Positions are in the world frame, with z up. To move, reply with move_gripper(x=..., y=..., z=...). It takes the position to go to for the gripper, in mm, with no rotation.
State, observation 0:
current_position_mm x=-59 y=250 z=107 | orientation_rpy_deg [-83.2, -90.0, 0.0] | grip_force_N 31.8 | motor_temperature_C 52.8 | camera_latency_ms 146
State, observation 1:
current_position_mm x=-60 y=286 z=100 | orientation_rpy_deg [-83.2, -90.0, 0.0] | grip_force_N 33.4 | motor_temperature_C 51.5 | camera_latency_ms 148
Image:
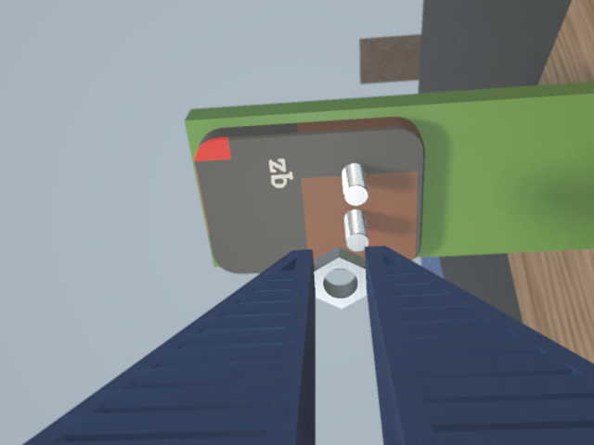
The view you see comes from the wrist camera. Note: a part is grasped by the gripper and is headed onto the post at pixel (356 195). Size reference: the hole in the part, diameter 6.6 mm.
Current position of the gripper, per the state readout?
x=-60 y=286 z=100
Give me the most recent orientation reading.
[-83.2, -90.0, 0.0]
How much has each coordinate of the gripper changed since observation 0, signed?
x=-1 y=36 z=-7
